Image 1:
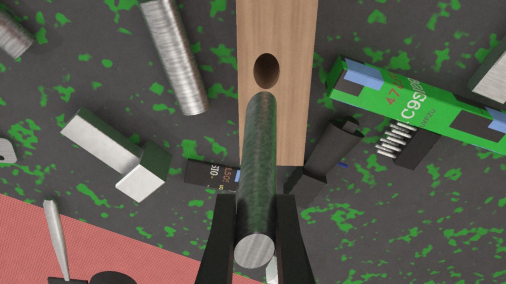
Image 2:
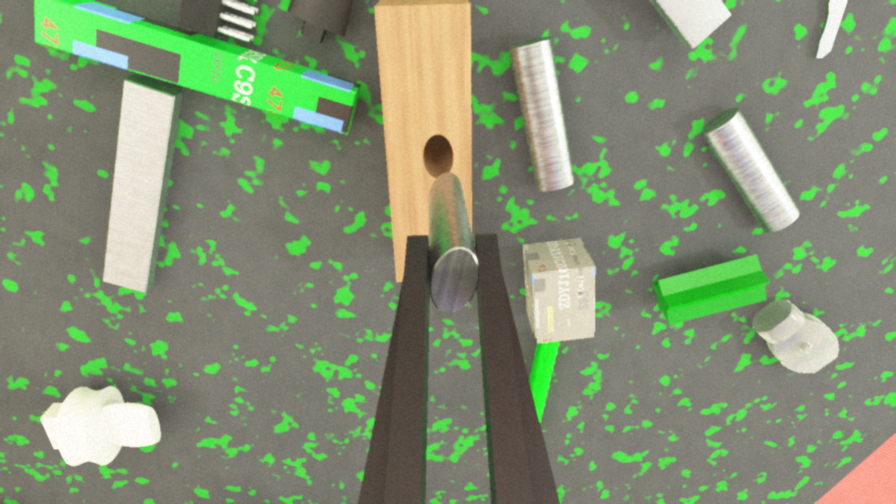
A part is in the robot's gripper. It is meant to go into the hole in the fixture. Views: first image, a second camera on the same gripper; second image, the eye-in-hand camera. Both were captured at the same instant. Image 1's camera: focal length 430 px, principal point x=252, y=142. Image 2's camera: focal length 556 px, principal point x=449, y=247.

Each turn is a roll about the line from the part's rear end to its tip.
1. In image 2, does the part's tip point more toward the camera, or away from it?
away
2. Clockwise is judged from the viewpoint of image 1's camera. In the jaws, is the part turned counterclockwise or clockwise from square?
clockwise
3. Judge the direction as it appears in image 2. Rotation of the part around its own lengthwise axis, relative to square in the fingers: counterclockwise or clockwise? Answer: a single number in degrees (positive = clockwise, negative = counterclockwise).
14
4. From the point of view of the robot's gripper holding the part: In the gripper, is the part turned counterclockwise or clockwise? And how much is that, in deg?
14 degrees clockwise
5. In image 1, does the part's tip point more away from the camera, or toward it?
away
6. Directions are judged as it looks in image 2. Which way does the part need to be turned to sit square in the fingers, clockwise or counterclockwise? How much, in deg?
14 degrees counterclockwise
